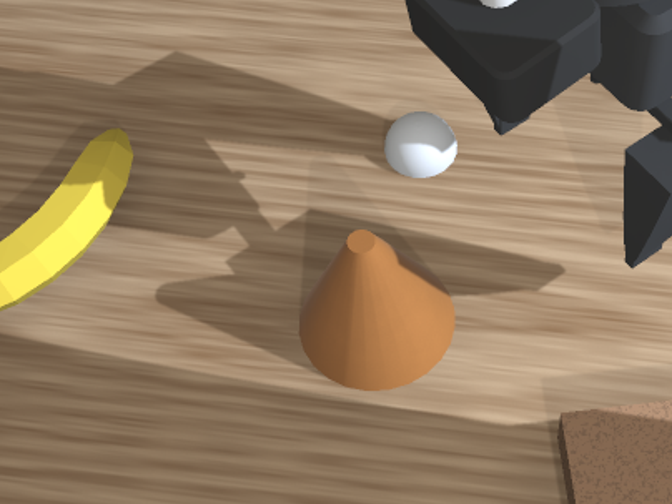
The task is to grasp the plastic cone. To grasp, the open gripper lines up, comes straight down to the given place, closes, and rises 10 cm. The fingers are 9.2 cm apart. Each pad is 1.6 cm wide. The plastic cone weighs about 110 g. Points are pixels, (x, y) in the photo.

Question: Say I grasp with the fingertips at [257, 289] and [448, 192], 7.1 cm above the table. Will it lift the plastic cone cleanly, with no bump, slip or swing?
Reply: No.
